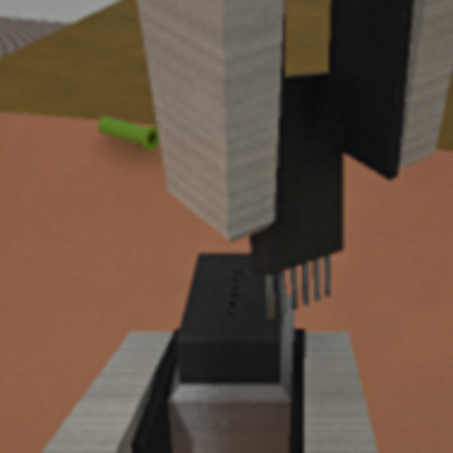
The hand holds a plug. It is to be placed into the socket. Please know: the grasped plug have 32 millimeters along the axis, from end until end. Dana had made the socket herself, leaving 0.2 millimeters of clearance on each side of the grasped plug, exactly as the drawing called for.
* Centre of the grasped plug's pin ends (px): (300, 306)
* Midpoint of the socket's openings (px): (235, 291)
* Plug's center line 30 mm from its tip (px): (295, 92)
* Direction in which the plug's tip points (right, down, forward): [0.02, 0.97, 0.25]
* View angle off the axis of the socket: 61 degrees
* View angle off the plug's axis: 72 degrees
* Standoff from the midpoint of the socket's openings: 1.2 mm
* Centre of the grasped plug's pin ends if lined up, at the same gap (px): (234, 284)
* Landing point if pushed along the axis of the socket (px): (300, 313)

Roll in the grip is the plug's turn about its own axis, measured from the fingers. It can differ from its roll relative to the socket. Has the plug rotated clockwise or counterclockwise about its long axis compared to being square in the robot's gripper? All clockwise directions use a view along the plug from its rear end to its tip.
Counterclockwise

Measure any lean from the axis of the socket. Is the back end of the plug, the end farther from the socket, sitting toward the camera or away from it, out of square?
Away from it

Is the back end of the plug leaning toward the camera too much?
No

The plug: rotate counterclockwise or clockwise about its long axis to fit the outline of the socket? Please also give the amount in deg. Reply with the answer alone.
Counterclockwise, 39 degrees

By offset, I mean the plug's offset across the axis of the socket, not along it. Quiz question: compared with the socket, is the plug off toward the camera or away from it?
Toward it

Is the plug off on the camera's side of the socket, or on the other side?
the camera's side
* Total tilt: 12 degrees
